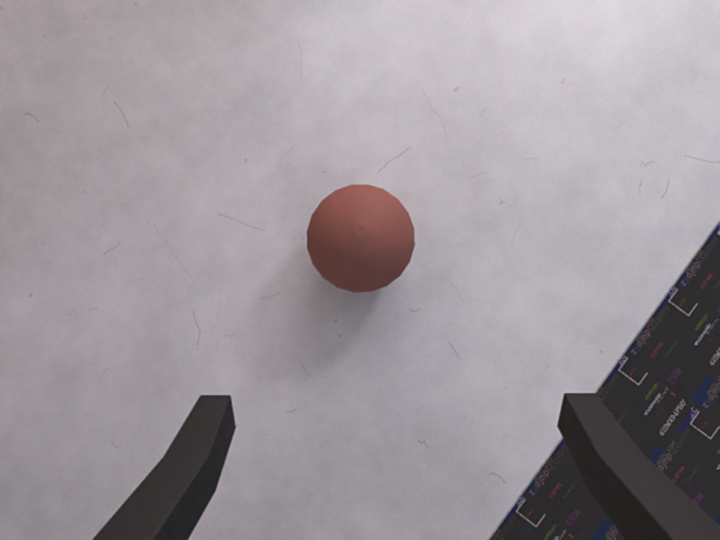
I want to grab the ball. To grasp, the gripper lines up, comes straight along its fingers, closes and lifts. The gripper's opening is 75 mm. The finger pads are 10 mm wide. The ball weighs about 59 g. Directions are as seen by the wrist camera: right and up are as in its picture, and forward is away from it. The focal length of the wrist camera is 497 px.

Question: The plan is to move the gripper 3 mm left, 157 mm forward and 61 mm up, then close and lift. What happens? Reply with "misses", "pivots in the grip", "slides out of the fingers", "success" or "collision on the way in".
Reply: success

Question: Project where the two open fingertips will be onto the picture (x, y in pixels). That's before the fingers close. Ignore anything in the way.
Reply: (300, 217) and (438, 216)

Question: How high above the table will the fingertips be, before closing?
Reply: 23 mm

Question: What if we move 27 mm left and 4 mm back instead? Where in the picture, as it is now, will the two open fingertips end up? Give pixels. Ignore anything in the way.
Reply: (105, 417) and (443, 415)

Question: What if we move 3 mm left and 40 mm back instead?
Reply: (147, 487) and (649, 485)

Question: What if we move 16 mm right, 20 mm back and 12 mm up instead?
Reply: (292, 378) and (689, 375)
